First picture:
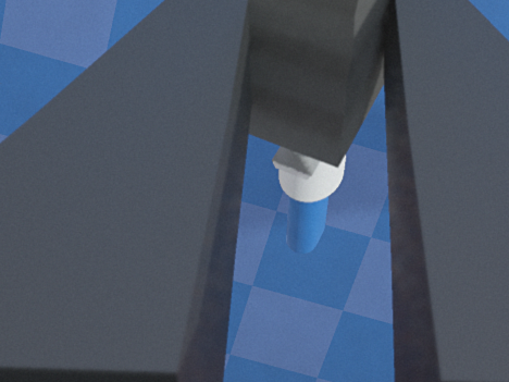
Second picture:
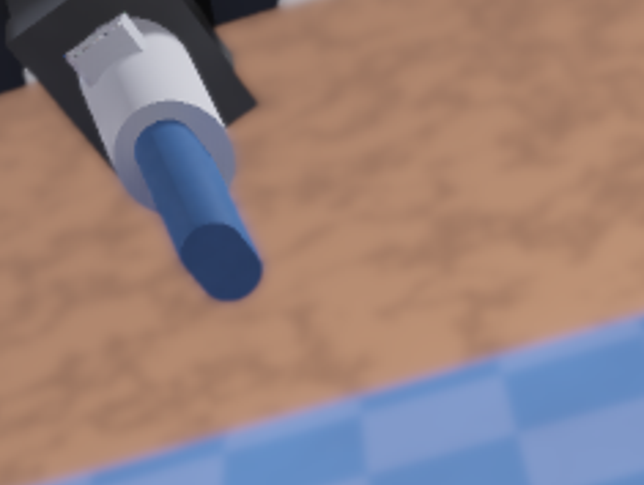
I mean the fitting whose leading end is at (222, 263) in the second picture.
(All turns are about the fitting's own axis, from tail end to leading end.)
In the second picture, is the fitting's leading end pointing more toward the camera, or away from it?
Toward
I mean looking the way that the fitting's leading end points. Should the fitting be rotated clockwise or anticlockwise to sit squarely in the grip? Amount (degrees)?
Anticlockwise, 22.1°
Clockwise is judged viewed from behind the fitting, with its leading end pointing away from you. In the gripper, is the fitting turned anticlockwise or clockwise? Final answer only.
Clockwise
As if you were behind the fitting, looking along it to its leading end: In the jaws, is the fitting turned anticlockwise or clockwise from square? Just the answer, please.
Clockwise
